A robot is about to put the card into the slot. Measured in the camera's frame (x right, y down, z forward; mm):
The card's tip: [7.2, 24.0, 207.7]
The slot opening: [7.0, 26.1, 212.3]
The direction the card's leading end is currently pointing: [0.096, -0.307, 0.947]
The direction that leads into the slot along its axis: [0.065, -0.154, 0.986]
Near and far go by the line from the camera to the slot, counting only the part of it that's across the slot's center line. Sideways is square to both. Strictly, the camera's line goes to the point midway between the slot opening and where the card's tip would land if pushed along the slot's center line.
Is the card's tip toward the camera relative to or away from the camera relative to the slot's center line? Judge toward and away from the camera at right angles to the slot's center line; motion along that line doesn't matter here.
toward

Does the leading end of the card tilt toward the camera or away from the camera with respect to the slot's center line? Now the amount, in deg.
toward, 9°

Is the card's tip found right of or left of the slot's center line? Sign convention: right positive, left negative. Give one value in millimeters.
+0.2

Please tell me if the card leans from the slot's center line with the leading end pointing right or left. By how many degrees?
right, 1°
